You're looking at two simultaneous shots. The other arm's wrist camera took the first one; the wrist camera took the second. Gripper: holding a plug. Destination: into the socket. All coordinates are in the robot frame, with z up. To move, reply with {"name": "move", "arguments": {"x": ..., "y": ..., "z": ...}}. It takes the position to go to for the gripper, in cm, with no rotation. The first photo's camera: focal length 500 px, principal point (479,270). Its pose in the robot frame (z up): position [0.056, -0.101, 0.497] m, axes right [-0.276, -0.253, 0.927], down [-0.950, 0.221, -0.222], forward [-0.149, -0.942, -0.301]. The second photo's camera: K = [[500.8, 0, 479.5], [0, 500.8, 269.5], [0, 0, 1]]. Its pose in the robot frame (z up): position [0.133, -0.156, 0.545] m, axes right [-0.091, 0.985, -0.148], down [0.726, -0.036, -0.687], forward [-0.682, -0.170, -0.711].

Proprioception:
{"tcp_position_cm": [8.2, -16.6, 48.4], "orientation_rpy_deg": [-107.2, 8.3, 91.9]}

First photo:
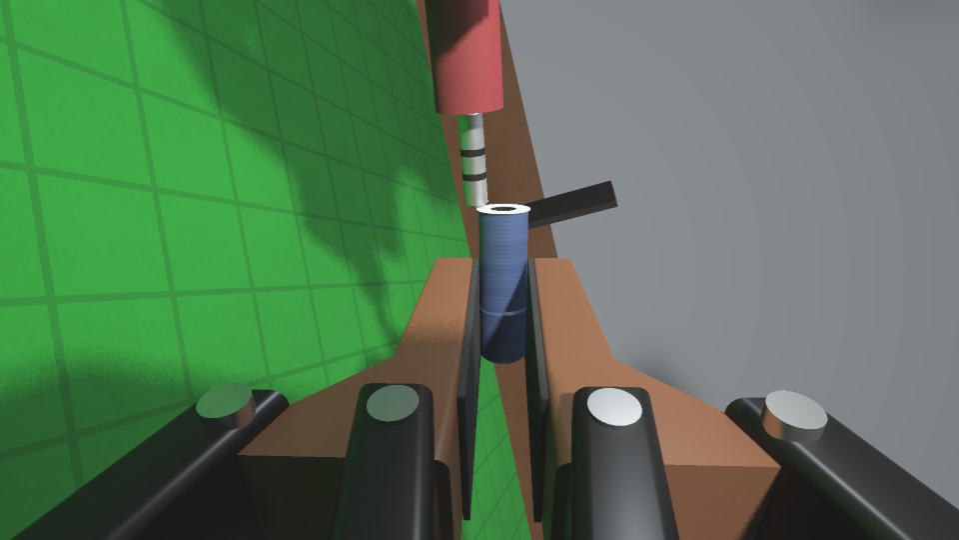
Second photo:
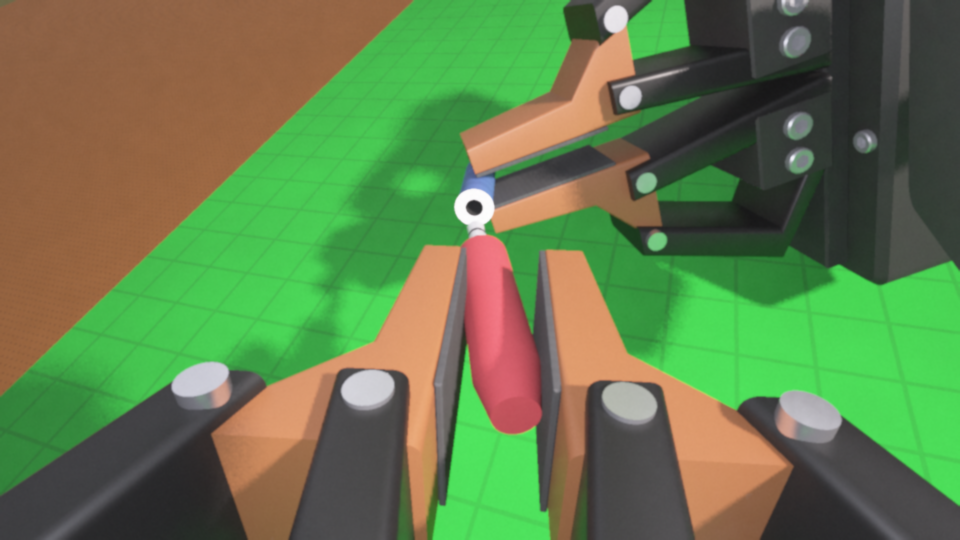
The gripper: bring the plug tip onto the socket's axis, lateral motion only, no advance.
{"name": "move", "arguments": {"x": 8.1, "y": -16.6, "z": 48.8}}
